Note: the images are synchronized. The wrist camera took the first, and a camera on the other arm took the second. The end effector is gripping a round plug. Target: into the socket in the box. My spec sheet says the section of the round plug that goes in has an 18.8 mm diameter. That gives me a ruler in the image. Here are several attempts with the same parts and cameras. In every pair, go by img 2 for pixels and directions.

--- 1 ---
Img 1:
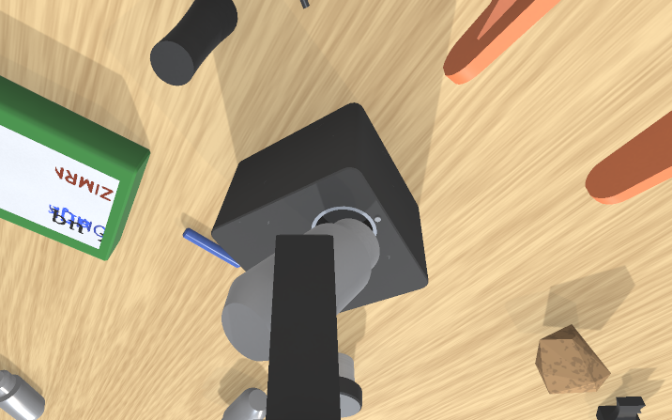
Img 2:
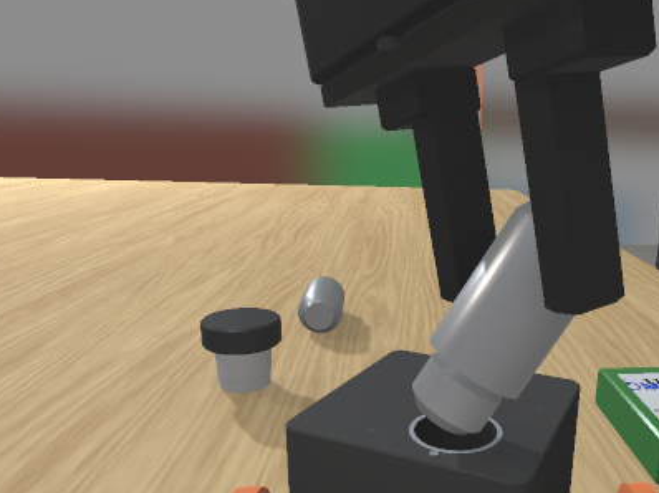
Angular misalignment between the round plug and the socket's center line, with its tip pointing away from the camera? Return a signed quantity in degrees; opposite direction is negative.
-5

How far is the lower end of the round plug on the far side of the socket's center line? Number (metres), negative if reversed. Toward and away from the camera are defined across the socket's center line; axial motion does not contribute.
-0.0027
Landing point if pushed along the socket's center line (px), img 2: (440, 435)
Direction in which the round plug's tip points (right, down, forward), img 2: [-0.54, 0.82, 0.17]

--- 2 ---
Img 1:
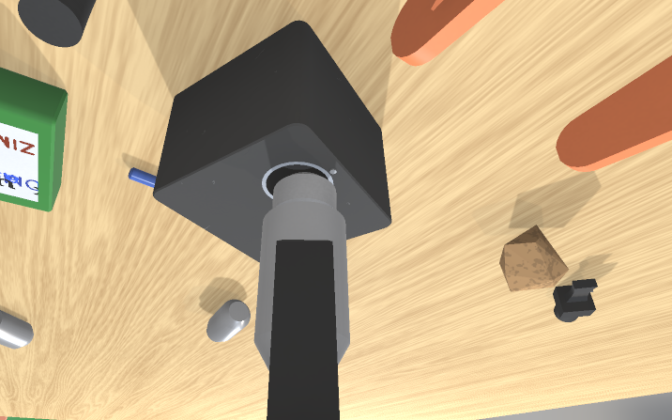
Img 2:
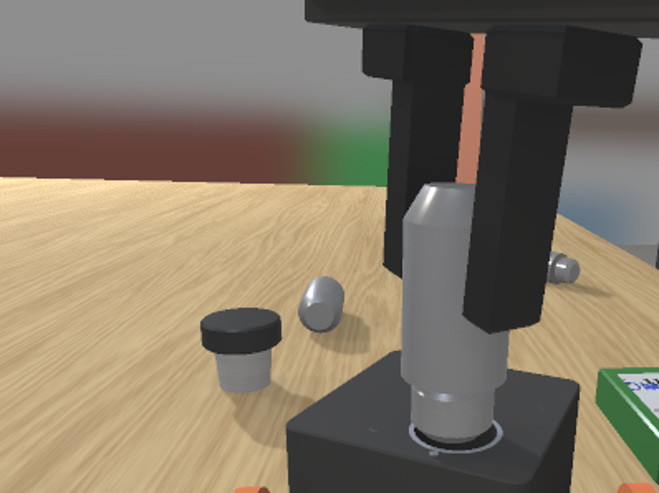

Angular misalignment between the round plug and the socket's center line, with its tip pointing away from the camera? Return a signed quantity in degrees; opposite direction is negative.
0

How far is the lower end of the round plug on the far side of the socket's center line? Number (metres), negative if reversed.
-0.0025
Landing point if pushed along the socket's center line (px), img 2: (451, 434)
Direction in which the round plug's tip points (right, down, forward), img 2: [-0.04, 0.96, 0.28]

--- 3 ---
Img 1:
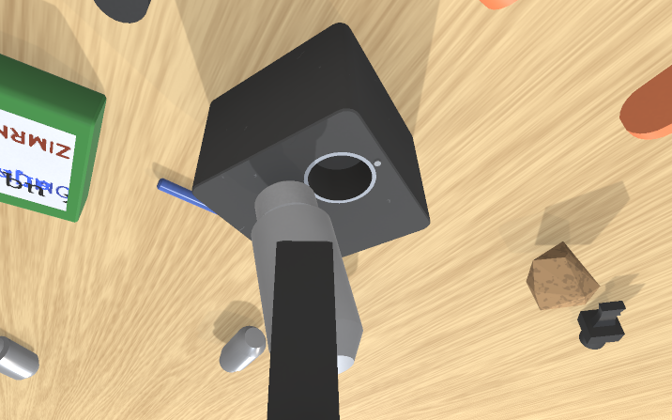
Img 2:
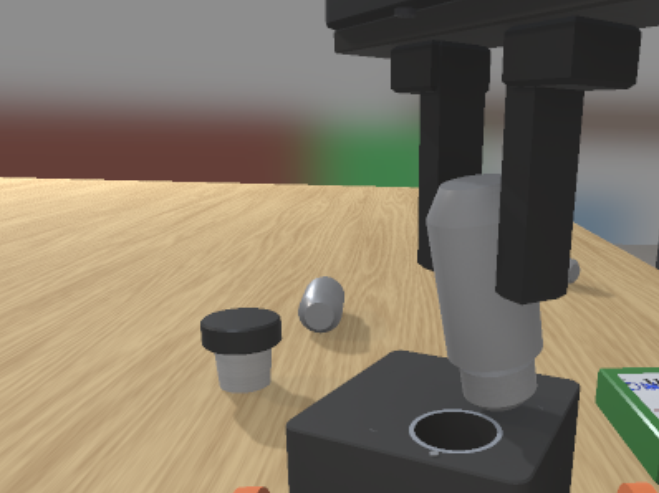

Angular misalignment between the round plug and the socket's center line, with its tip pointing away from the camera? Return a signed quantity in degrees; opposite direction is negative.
7

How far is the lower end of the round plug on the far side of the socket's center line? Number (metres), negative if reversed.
0.0143
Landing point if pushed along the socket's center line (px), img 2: (500, 406)
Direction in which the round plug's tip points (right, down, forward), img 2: [0.14, 0.91, 0.38]

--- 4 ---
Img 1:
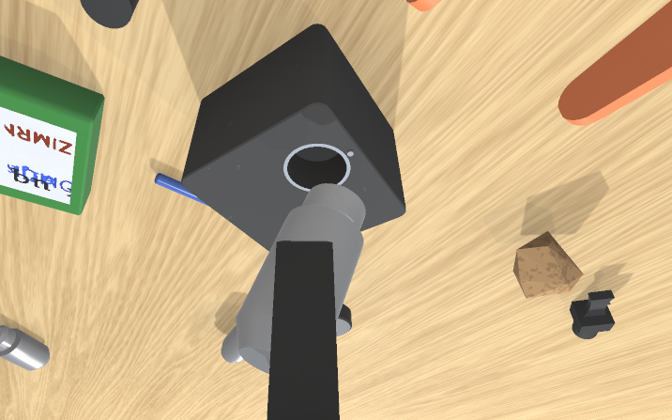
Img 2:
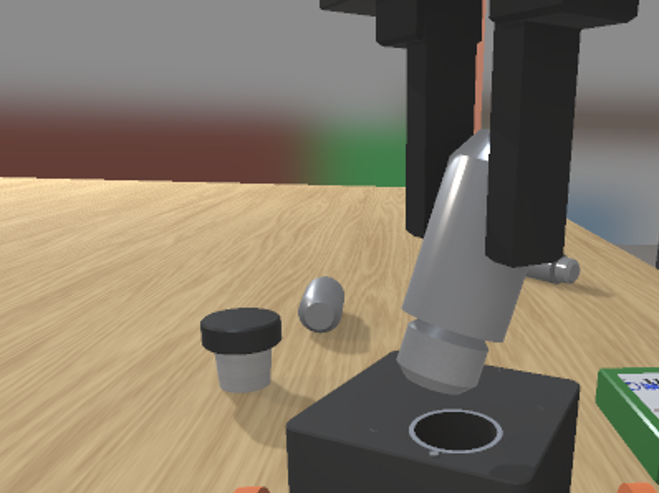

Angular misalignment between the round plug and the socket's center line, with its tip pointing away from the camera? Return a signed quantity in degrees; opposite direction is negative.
-11

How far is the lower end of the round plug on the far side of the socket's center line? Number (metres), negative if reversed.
-0.0038
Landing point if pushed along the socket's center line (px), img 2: (431, 437)
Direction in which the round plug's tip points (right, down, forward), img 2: [-0.31, 0.95, 0.10]

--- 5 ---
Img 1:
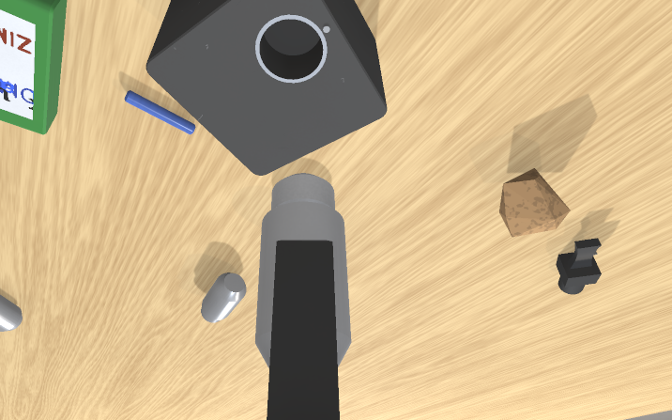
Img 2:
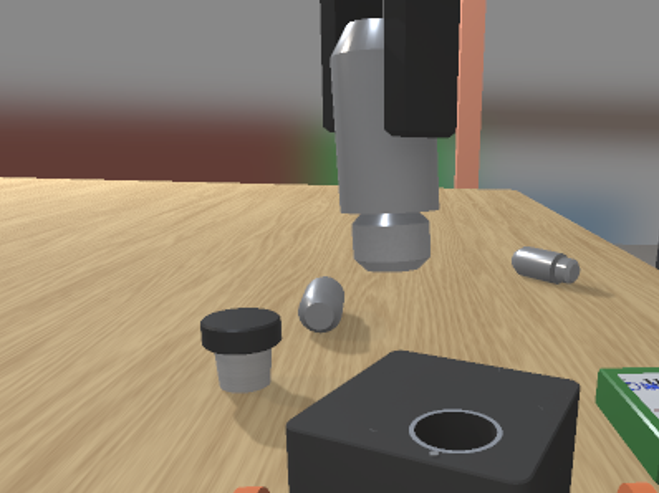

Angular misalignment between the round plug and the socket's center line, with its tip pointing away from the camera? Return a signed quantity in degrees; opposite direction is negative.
-4

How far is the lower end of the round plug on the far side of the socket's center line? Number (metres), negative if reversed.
0.0178
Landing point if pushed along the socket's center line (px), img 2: (392, 397)
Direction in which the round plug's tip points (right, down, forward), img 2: [0.03, 0.98, 0.21]

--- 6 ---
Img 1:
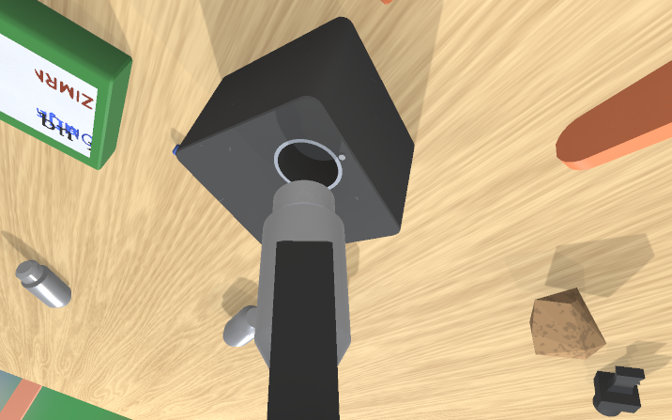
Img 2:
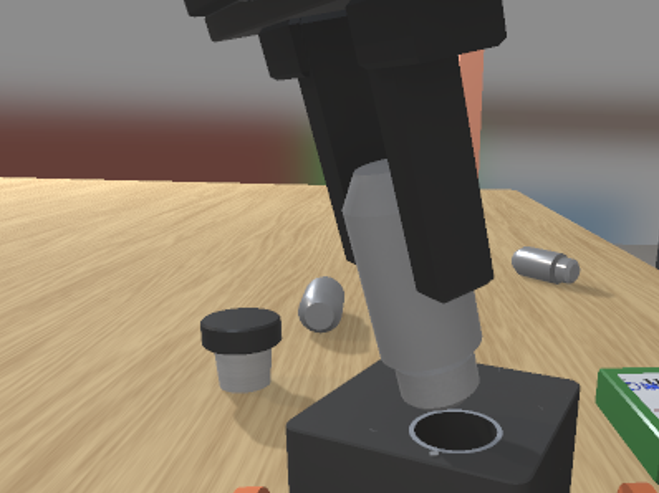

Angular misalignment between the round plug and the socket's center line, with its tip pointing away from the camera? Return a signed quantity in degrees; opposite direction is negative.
8

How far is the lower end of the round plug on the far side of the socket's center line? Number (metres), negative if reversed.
0.0036
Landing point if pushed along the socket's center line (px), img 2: (441, 422)
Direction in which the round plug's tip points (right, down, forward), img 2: [0.18, 0.89, 0.41]
